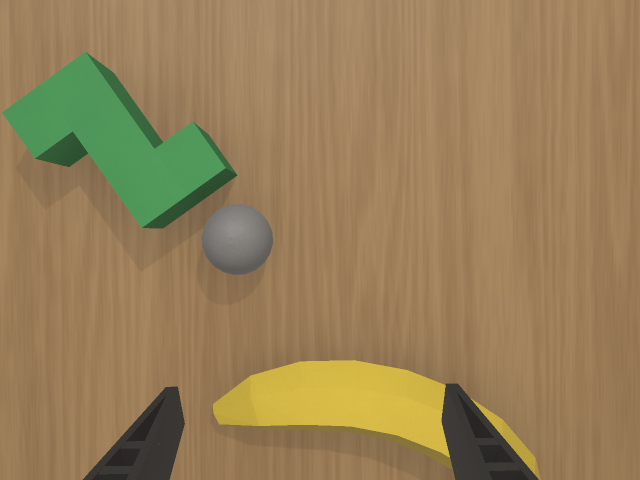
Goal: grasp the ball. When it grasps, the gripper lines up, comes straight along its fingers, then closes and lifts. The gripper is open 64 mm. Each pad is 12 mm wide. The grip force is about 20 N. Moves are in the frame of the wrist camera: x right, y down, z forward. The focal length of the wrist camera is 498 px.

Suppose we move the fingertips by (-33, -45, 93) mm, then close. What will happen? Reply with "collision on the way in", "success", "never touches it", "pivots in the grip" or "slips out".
slips out
